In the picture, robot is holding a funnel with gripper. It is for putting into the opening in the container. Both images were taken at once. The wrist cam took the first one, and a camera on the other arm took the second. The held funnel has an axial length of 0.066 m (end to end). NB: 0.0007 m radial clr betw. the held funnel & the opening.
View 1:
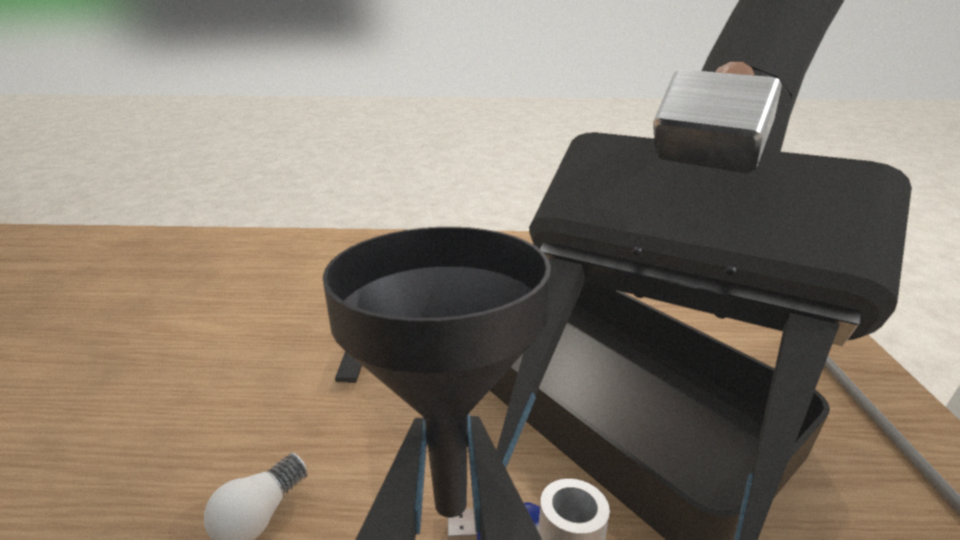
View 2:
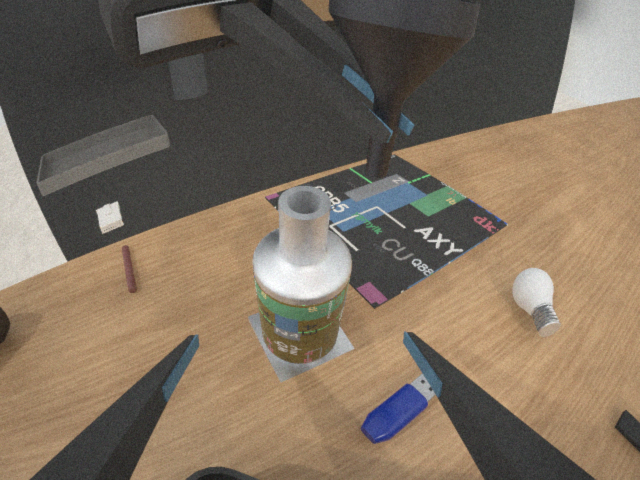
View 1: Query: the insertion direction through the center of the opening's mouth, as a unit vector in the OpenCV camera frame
[-0.01, 0.92, 0.39]
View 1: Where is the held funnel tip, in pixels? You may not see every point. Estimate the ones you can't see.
x=450, y=504
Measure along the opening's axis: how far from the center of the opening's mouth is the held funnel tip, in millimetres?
0.9 mm
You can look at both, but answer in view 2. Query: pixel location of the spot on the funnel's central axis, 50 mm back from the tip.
x=398, y=37
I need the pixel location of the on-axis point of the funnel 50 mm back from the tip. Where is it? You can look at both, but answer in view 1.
x=441, y=333
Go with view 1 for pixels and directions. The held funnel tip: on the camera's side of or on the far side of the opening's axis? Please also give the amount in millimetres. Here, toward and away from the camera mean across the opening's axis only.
Camera's side, 4.6 mm
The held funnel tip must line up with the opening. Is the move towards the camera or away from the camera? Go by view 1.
Away
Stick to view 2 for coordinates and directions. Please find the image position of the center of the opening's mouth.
x=304, y=201
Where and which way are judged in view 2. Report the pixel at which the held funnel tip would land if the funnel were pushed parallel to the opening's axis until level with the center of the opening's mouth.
x=375, y=173
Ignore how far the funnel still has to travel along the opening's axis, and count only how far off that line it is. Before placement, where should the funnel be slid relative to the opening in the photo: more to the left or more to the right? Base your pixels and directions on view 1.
It should be slid more to the right.
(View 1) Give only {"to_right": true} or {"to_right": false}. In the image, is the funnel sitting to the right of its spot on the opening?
{"to_right": false}
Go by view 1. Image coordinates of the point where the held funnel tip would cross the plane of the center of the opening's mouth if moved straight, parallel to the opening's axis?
x=450, y=506
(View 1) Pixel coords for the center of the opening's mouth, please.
x=574, y=504
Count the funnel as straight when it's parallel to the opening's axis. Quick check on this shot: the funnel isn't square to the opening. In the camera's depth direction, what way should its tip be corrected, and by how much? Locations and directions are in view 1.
Toward the camera, 3°
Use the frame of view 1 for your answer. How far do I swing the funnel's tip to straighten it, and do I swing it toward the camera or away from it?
3°, toward the camera
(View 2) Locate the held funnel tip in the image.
x=376, y=171
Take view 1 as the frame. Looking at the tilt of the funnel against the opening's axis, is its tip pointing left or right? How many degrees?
Right, 1 degree
